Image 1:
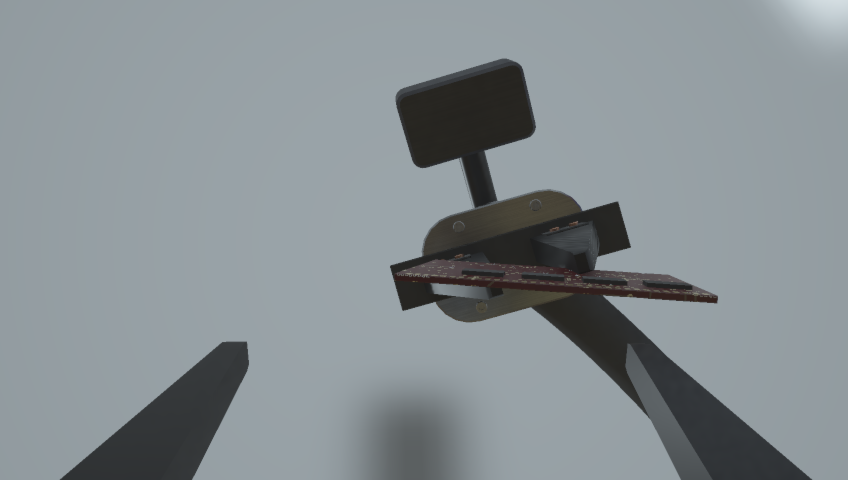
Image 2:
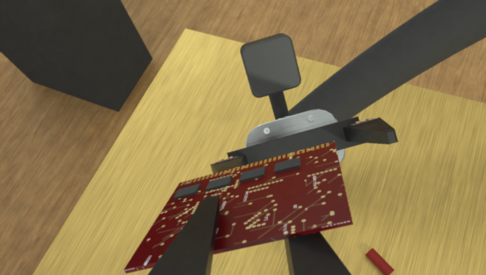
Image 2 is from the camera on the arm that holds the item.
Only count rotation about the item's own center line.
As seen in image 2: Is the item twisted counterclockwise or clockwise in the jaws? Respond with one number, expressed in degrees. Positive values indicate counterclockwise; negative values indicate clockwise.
19
